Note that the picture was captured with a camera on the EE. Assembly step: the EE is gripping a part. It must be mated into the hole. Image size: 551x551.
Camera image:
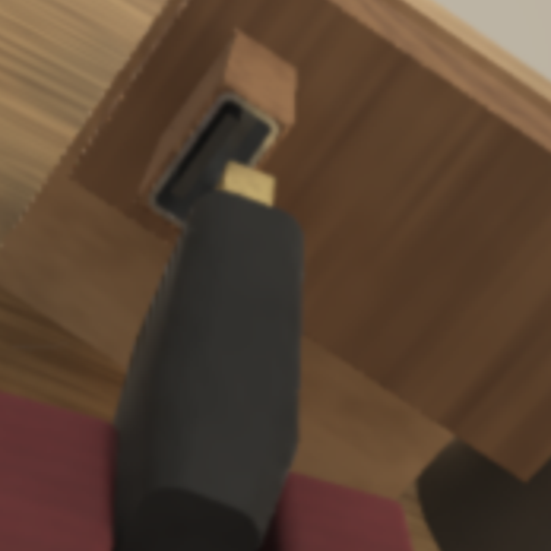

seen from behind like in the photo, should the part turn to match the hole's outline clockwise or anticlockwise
clockwise

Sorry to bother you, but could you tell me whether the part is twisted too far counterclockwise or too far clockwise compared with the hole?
Counterclockwise

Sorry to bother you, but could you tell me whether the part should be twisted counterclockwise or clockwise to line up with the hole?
Clockwise

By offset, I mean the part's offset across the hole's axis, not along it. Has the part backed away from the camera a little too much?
Yes

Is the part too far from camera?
Yes

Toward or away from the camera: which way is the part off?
Away from the camera

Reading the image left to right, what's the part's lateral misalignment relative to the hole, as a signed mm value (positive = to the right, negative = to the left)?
+2.6 mm

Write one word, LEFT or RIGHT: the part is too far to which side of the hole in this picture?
RIGHT

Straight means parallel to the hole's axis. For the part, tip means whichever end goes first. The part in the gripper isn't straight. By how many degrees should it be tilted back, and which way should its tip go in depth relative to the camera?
6°, tip away from the camera
